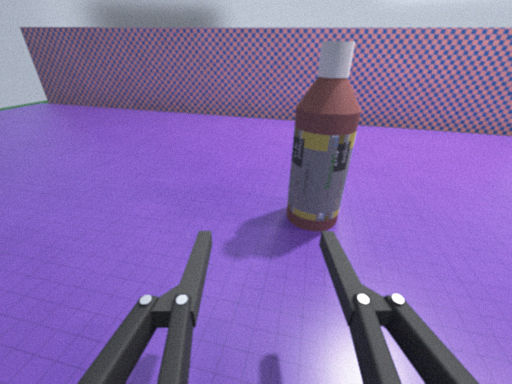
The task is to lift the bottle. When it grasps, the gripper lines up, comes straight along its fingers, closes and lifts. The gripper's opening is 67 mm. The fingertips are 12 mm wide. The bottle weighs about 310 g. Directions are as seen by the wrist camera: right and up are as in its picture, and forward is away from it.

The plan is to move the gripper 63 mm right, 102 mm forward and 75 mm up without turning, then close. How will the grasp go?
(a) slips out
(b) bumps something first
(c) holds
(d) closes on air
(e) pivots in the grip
c

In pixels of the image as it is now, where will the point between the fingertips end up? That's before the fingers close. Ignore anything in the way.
[323, 146]

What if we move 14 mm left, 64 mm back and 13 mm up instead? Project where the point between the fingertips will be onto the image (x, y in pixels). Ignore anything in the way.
[233, 234]

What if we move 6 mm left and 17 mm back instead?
[256, 243]

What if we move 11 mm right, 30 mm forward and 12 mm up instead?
[279, 214]

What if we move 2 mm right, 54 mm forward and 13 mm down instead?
[265, 241]
